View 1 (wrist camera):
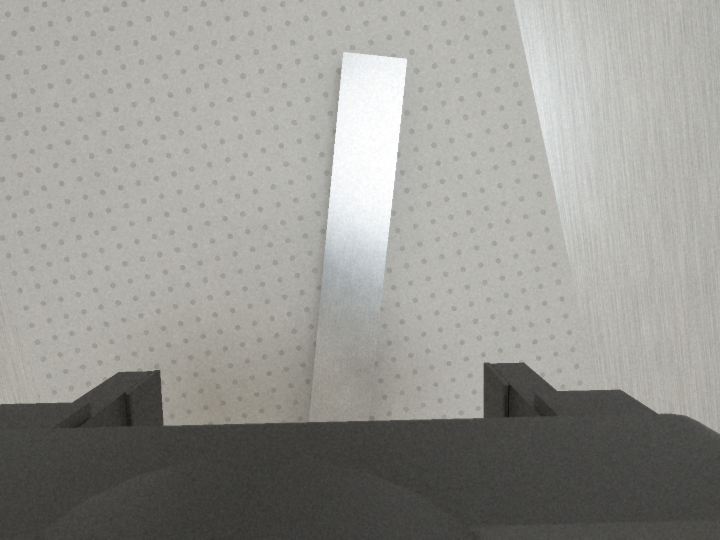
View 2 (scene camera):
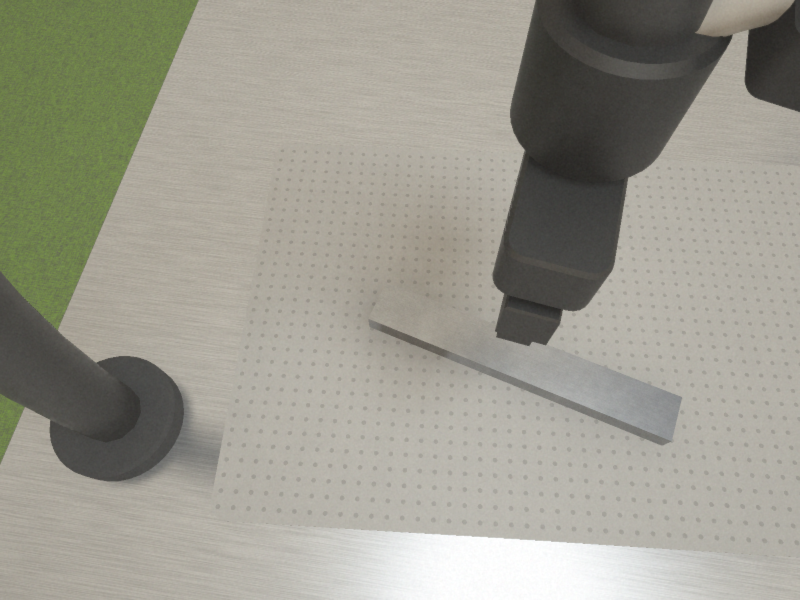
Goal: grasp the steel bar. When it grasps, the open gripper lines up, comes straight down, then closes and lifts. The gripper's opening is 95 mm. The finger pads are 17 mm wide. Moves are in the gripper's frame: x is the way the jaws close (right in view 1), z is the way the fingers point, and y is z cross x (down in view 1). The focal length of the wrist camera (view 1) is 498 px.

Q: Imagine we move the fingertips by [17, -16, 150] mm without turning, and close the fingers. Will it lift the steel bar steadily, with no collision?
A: Yes.
